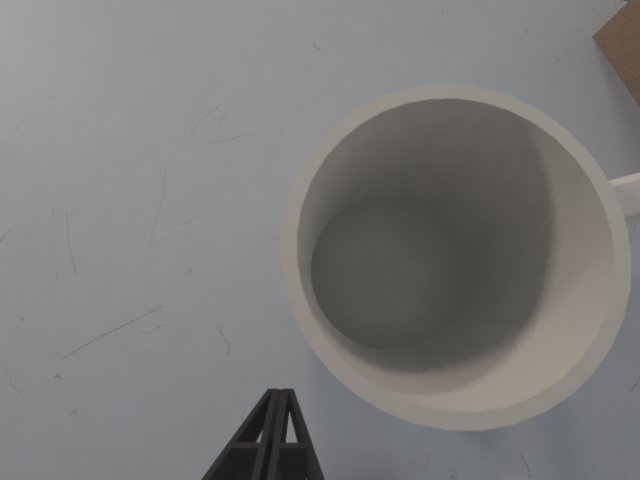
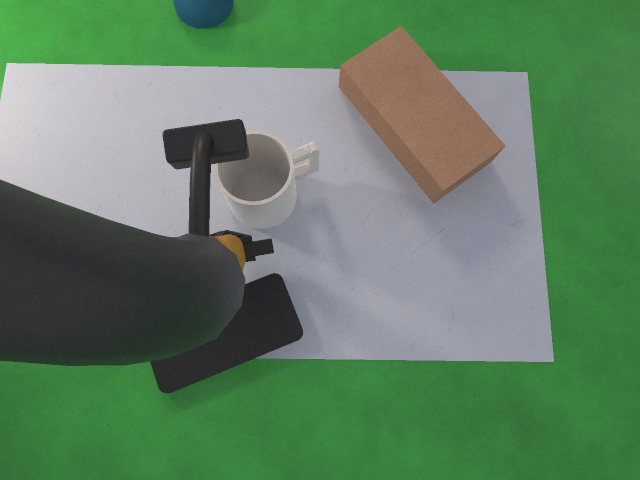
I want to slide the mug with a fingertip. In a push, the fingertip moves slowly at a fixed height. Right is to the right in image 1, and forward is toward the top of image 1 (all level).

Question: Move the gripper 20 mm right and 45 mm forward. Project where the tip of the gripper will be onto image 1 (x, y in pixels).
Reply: (338, 265)

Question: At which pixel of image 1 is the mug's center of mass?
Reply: (420, 259)

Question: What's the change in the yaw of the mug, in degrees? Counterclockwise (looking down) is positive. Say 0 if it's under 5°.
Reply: -15

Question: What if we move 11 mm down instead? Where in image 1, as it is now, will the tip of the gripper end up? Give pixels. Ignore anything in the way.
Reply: (284, 390)

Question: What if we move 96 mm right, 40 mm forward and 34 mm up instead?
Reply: (639, 273)

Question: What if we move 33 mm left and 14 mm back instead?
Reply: (182, 441)
